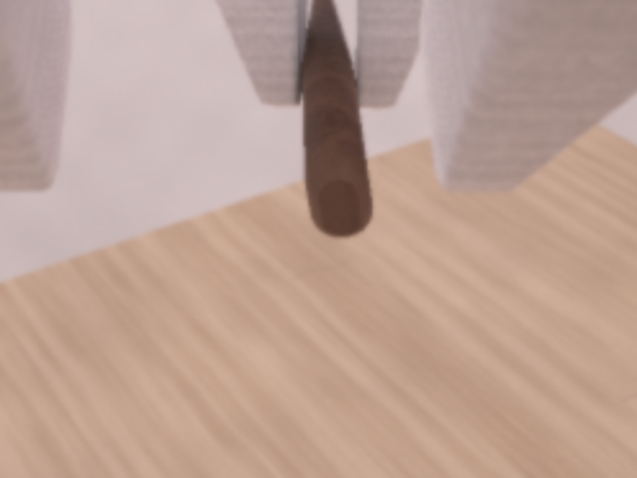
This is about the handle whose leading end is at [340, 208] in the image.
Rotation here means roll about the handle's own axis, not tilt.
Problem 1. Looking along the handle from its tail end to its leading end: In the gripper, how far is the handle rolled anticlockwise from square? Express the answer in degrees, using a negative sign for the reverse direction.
-9
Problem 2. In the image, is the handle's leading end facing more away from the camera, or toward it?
toward
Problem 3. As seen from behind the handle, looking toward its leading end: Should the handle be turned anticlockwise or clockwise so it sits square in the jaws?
anticlockwise
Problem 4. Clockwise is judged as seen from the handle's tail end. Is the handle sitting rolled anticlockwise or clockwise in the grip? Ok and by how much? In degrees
9 deg clockwise
